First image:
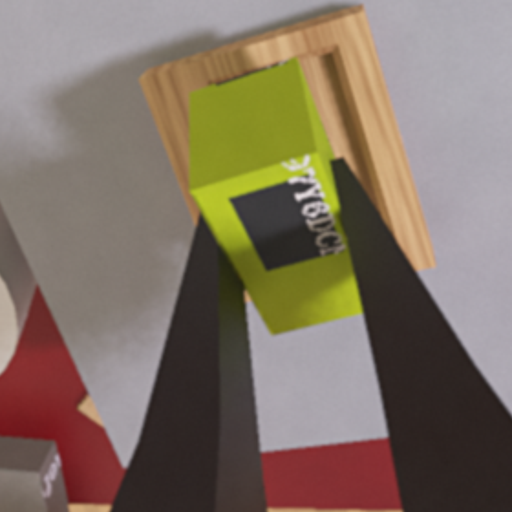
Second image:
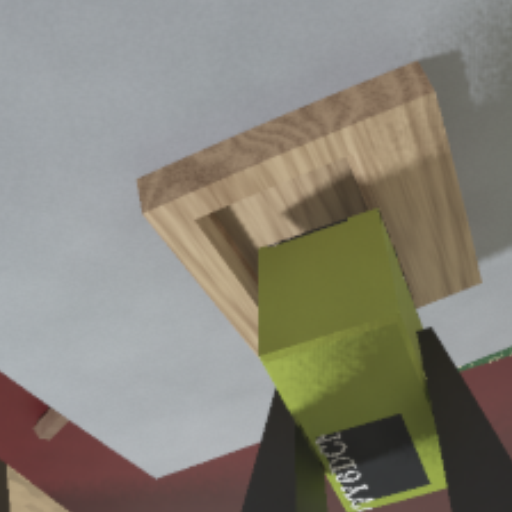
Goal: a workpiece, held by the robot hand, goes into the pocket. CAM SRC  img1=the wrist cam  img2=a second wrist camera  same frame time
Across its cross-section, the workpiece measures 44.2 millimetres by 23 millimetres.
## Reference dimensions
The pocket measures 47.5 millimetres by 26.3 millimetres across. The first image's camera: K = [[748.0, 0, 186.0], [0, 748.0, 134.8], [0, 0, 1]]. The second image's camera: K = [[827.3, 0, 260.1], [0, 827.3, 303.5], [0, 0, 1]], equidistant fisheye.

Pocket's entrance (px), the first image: [305, 165]
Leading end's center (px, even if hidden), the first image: [276, 149]
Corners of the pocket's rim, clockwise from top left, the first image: [218, 86], [331, 54], [389, 242], [281, 264]
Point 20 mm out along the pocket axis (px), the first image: [297, 204]
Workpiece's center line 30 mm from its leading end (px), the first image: [291, 252]
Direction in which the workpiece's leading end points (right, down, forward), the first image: [0.00, -0.62, 0.78]
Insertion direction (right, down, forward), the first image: [0.22, -0.36, 0.91]
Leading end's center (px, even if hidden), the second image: [355, 312]
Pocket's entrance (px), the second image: [317, 263]
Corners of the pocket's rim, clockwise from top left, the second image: [209, 221], [349, 163], [403, 296], [292, 340]
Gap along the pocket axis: 8 mm
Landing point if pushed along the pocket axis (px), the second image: [344, 278]
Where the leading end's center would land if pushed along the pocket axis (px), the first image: [280, 135]
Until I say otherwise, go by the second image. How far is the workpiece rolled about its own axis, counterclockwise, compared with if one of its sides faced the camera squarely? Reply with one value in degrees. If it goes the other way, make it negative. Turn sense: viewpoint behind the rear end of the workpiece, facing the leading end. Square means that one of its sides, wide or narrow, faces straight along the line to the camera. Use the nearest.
12
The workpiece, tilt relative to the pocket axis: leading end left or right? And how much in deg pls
Right, 7°
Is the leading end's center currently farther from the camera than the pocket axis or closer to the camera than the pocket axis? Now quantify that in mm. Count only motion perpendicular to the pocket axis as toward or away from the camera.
Farther, 8 mm
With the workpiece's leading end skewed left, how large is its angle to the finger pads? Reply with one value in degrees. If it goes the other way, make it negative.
0
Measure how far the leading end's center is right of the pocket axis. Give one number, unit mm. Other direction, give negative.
4
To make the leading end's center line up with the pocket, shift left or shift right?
Left
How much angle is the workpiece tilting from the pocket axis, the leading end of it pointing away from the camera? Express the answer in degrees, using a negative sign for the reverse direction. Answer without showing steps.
20
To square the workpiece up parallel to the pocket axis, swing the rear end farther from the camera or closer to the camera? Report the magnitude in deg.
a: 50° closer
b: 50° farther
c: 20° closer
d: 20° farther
d
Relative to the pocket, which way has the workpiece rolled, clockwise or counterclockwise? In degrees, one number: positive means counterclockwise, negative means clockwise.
1
